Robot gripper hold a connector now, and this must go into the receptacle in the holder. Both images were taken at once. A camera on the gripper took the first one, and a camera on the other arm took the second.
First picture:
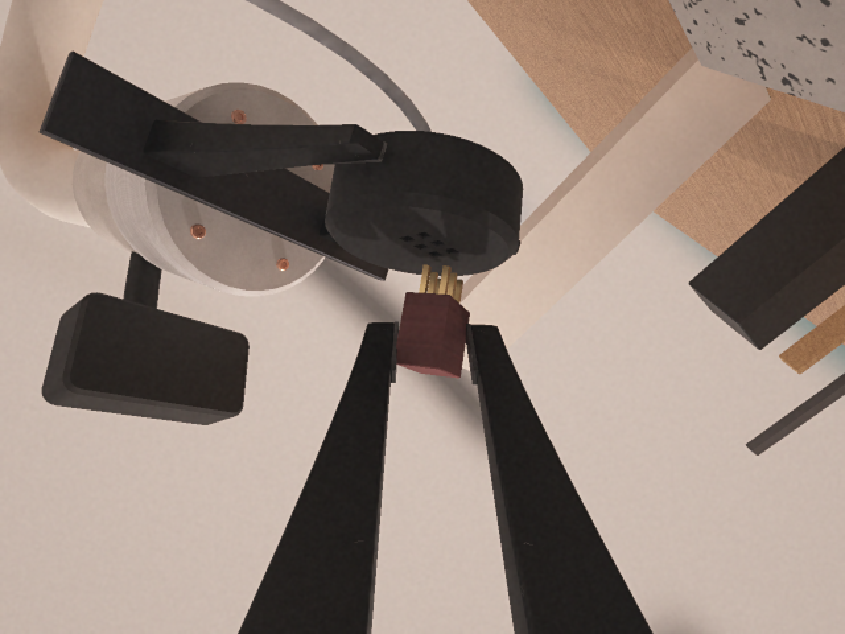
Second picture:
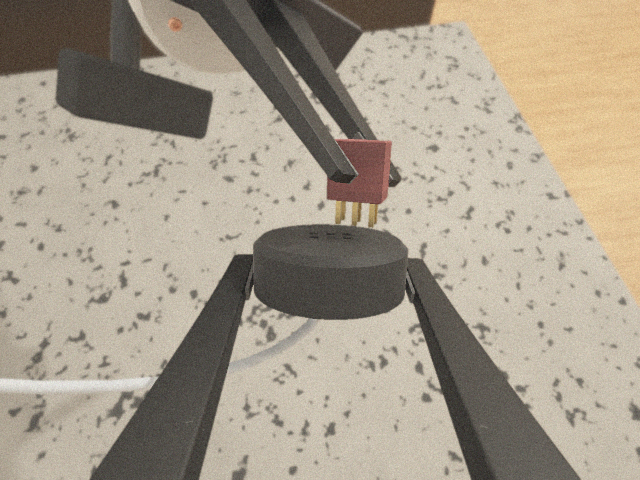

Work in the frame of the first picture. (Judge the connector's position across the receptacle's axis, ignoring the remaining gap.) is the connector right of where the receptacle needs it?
yes

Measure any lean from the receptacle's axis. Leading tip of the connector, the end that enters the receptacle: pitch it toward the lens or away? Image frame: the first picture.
Away

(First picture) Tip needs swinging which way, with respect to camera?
Away from the camera.

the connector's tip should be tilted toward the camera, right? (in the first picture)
no

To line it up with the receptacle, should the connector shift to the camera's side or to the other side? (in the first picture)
the camera's side

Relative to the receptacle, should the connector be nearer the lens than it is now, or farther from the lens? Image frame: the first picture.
Nearer

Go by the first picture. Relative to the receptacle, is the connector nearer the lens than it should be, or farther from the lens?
Farther

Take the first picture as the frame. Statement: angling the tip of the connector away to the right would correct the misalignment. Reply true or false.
false

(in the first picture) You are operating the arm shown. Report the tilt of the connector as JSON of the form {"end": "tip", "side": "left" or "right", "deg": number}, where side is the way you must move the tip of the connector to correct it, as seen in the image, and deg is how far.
{"end": "tip", "side": "left", "deg": 2}
